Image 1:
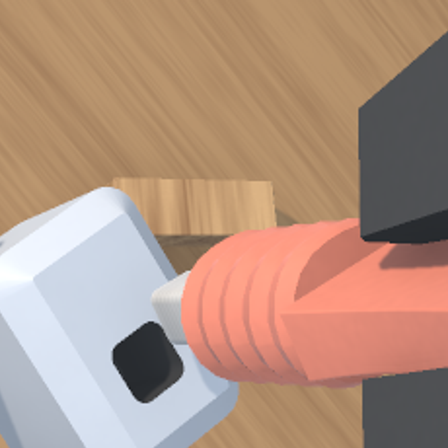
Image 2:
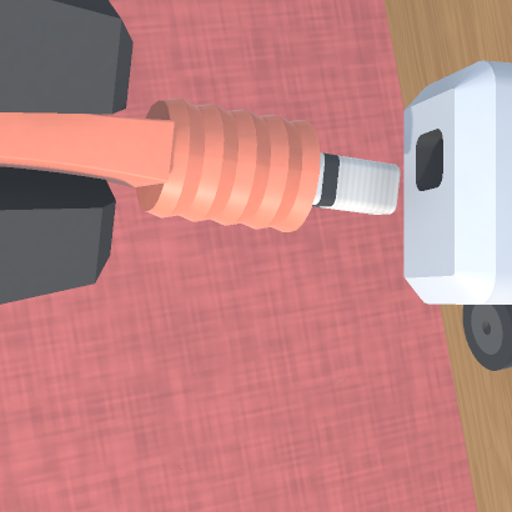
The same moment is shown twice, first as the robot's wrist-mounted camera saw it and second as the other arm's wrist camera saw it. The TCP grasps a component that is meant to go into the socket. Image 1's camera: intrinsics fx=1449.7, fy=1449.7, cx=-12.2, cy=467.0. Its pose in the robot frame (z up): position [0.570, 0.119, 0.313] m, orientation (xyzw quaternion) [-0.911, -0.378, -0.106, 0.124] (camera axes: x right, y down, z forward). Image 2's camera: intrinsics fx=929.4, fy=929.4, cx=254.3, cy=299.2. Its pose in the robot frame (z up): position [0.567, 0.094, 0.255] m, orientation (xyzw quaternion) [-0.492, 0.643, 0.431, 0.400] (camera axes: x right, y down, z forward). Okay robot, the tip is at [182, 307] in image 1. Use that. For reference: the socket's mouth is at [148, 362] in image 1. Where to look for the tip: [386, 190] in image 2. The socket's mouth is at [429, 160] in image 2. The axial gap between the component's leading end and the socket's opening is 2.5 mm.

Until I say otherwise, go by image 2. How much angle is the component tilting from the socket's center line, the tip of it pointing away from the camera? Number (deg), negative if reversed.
+5
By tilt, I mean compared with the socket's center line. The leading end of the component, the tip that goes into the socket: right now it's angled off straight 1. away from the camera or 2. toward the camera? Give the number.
1
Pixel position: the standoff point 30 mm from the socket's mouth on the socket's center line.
[93, 144]
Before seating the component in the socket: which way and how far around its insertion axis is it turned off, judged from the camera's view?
clockwise 4°
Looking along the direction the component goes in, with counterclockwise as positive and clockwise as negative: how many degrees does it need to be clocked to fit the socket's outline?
4°
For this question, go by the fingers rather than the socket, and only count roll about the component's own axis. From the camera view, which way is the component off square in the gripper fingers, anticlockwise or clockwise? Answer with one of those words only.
anticlockwise
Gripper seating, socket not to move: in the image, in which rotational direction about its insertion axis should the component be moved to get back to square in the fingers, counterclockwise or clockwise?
Clockwise
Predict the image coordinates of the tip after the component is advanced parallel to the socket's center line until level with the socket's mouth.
[411, 191]
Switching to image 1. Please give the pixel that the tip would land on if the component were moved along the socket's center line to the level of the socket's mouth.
[165, 311]
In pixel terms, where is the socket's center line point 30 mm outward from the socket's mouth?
[407, 312]
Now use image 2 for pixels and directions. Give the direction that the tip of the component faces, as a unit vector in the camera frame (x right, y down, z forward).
[0.92, 0.08, 0.38]
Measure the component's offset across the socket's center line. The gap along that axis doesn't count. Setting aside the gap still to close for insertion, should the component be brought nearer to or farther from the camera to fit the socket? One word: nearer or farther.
nearer
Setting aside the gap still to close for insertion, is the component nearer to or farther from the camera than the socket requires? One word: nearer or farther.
farther
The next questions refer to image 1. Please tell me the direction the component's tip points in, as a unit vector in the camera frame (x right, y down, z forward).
[-0.37, -0.09, 0.93]
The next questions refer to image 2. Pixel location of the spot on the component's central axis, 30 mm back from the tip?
[63, 143]
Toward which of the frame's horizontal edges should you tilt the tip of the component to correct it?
Toward the top edge
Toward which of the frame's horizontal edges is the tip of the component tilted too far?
Toward the bottom edge
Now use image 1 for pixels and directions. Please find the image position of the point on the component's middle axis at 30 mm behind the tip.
[444, 301]
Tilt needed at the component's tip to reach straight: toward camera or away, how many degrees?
Toward, 3°
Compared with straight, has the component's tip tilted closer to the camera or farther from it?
Farther from the camera.
